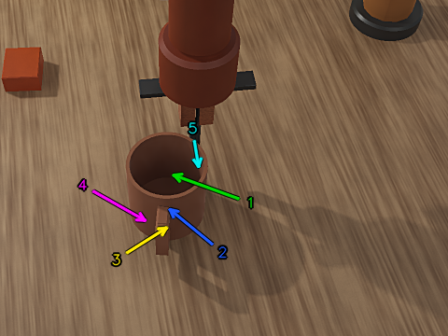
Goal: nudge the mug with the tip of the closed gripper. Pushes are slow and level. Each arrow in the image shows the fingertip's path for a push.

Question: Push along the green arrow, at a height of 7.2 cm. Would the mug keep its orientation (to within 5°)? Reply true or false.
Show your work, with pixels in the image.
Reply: The push goes from (238, 198) to (173, 175).
In the image, it goes mostly left.
The center of mass is at (166, 195). Projected to the push's height, it's at (166, 172).
The push's line passes through the center of mass.
Pushing left, through the center of mass, slides it with almost no turn.
Answer: true
